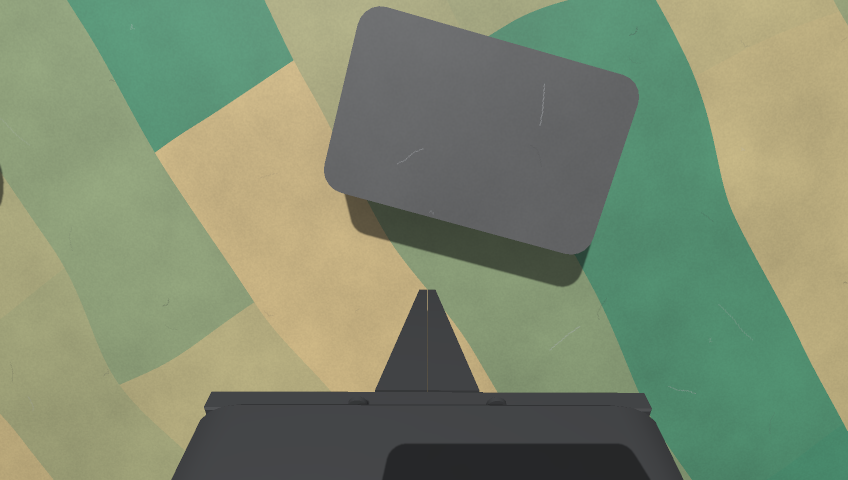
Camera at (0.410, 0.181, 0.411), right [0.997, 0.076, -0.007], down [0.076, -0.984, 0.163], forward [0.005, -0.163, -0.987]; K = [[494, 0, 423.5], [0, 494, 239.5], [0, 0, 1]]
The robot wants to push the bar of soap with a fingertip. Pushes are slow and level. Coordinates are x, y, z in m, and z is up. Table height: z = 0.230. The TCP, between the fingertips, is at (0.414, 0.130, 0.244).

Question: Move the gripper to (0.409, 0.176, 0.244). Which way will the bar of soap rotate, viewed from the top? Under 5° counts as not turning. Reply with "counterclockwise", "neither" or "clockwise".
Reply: clockwise
